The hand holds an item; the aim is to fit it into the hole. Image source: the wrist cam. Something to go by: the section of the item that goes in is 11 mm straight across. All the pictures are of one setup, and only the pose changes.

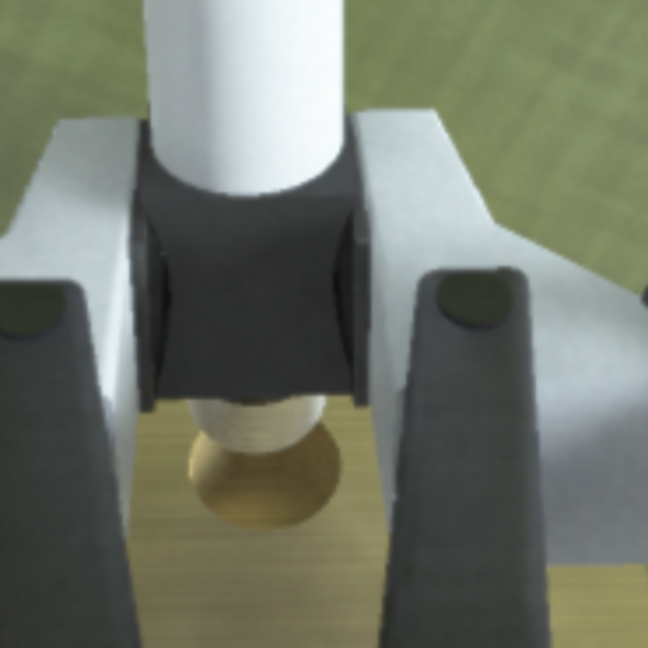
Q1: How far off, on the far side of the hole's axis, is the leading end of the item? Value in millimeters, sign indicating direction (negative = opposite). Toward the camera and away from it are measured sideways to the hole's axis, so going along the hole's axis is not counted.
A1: 0.1

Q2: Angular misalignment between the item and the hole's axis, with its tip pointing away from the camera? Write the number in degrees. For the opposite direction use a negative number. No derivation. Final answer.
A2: 0

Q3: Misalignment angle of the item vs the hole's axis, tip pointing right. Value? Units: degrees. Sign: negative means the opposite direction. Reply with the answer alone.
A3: 0

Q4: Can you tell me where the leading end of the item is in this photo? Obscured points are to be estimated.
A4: (256, 399)

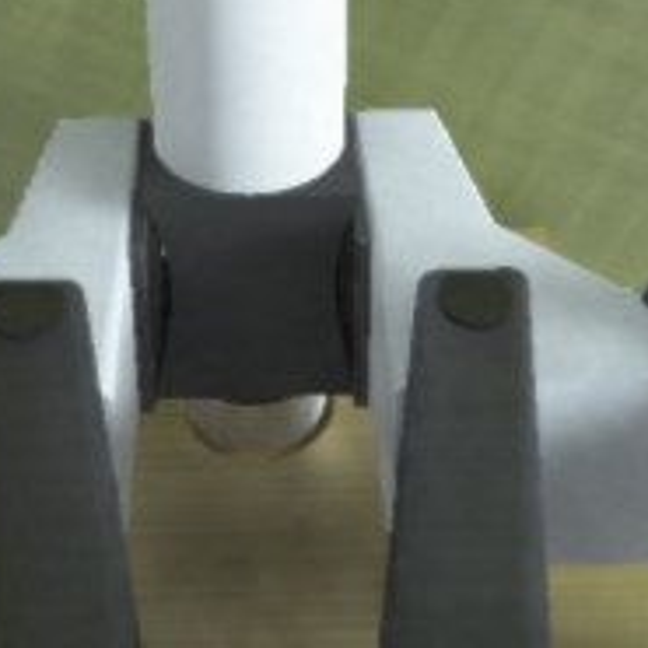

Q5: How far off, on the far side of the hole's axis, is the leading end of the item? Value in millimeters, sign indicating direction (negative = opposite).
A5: -0.4

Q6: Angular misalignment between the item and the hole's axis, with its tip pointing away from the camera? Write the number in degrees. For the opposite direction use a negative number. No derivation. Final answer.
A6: 0

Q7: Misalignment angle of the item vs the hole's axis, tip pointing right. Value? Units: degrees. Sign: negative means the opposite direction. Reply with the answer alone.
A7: 0

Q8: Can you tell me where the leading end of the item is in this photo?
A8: (255, 399)

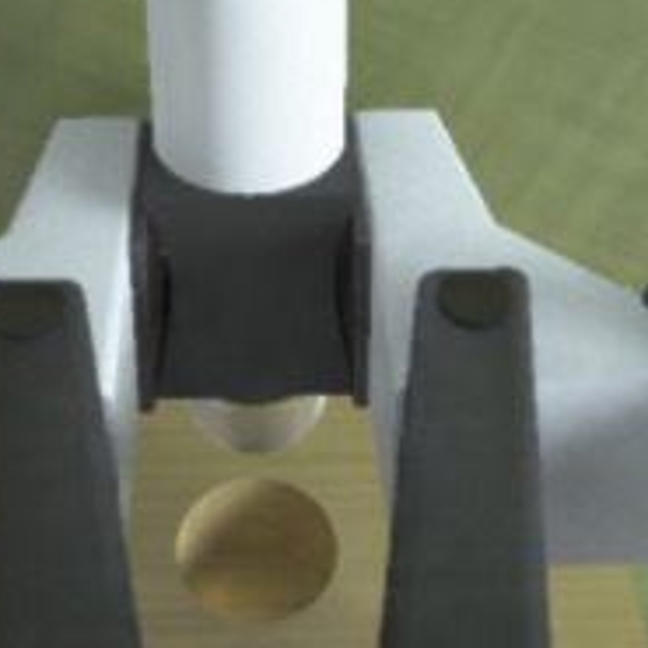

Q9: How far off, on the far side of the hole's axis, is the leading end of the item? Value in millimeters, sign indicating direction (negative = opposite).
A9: 6.5

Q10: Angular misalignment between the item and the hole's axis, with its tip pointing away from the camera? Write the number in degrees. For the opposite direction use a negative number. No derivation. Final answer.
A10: 0

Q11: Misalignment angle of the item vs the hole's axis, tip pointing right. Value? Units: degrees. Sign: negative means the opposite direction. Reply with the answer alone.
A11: 0

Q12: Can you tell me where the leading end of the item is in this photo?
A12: (255, 399)

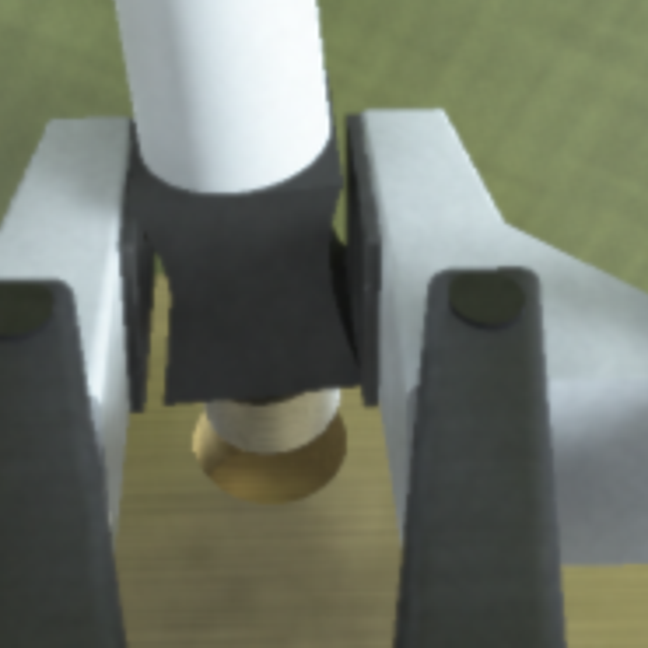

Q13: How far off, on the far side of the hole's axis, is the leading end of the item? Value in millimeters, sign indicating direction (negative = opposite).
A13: -0.3

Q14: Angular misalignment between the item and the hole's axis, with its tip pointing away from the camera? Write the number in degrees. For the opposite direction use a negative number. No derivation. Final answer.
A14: 0

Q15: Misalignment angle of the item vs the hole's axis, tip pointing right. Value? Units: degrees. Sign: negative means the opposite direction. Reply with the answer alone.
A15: 5

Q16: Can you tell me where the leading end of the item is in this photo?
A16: (272, 399)

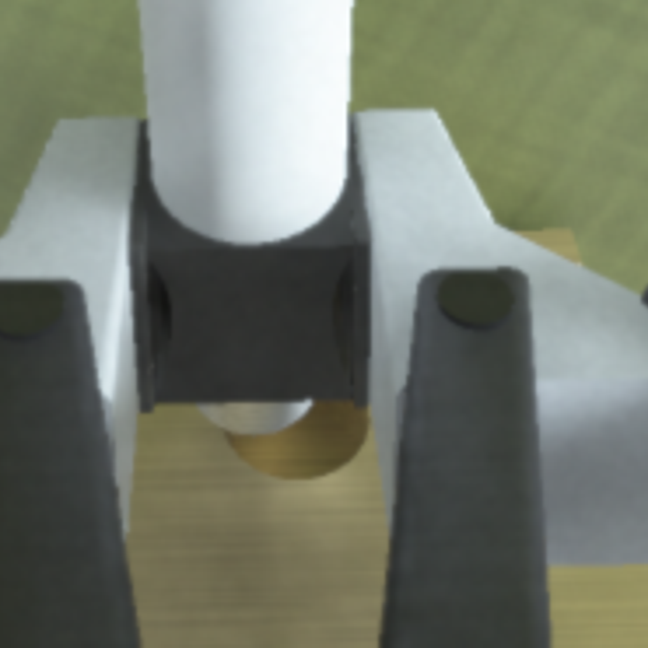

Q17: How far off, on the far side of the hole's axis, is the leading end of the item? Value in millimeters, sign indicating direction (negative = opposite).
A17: 0.9

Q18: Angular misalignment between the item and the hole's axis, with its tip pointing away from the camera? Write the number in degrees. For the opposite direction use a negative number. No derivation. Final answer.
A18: 6

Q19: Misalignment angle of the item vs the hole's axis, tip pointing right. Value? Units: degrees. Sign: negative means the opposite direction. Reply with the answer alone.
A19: 0

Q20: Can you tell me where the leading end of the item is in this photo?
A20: (253, 375)

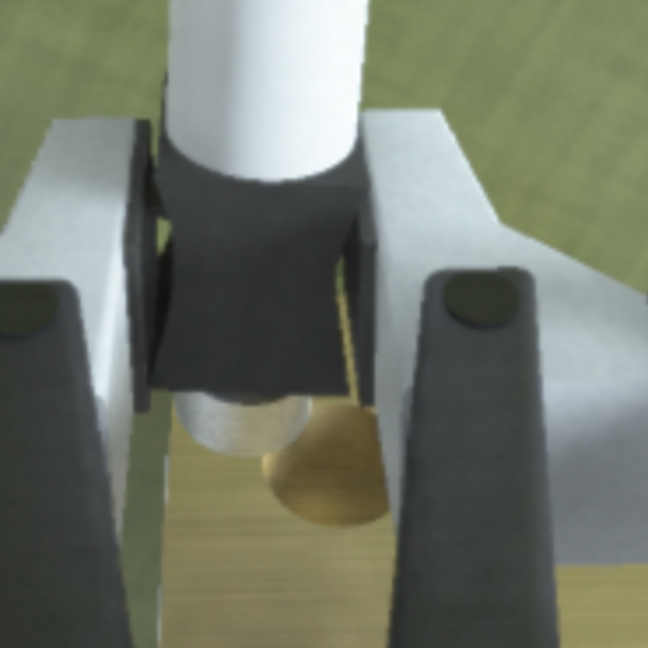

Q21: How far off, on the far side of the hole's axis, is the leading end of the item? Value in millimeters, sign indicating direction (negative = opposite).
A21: -3.3

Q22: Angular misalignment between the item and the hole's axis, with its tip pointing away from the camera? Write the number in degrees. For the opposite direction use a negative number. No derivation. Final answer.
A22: -4

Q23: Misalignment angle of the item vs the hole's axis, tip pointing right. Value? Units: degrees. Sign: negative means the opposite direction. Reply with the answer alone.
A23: -4

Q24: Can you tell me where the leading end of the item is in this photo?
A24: (242, 405)

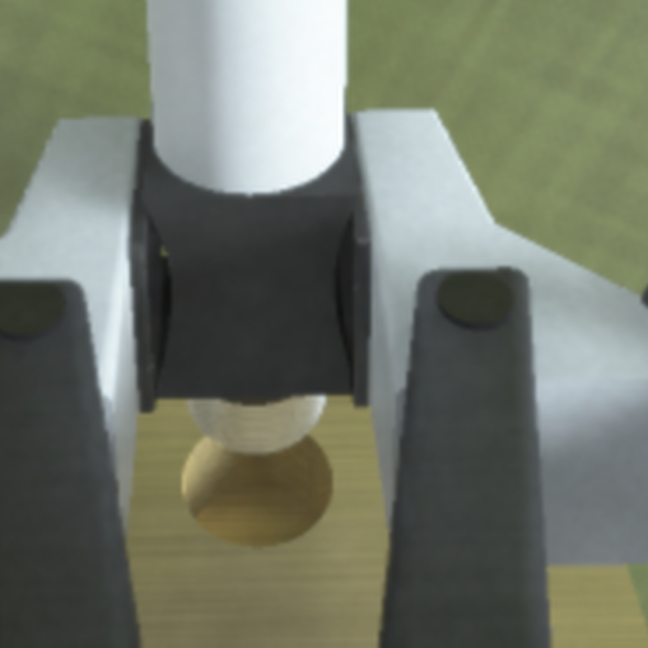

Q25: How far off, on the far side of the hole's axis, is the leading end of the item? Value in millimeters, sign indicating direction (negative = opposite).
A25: 0.0

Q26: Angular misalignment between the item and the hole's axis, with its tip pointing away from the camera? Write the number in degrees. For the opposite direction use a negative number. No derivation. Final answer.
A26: 0

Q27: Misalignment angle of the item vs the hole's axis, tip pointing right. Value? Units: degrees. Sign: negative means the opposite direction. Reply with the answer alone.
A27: 0

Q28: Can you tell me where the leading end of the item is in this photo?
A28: (255, 399)

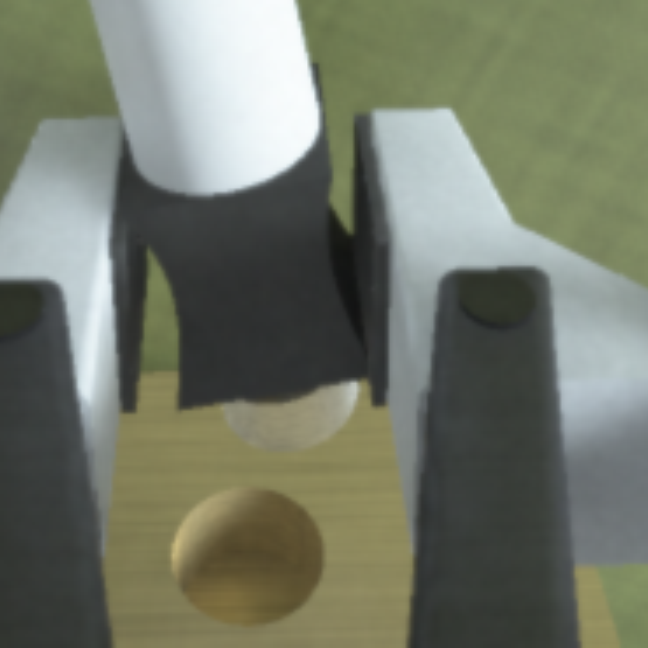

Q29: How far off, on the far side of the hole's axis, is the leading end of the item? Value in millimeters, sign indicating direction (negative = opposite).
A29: 2.5

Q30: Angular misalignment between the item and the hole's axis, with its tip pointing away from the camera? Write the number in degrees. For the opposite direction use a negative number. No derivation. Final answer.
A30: -1

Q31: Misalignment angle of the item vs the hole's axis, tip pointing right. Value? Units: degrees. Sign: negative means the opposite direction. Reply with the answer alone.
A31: 10

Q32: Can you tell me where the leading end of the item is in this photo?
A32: (291, 398)
